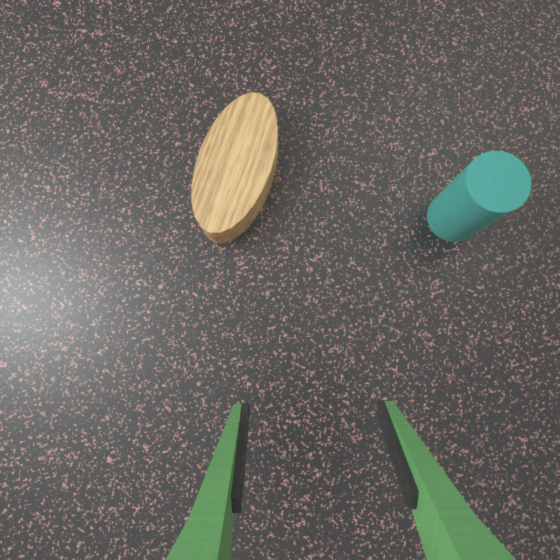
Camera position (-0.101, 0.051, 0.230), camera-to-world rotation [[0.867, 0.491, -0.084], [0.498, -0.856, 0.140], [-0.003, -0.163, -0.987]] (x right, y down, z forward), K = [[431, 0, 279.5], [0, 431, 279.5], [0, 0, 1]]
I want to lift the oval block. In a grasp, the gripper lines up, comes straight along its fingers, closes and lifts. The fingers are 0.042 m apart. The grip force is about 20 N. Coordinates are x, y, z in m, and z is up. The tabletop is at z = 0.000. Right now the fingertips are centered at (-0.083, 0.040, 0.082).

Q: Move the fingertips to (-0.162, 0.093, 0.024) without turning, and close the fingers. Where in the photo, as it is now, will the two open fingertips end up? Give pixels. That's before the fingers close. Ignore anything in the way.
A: (175, 214) and (259, 213)

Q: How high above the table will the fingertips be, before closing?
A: 0.024 m

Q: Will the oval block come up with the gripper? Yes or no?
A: No

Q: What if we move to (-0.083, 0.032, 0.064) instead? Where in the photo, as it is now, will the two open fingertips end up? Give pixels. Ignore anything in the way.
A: (242, 421) and (356, 418)

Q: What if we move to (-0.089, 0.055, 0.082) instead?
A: (257, 359) and (381, 356)
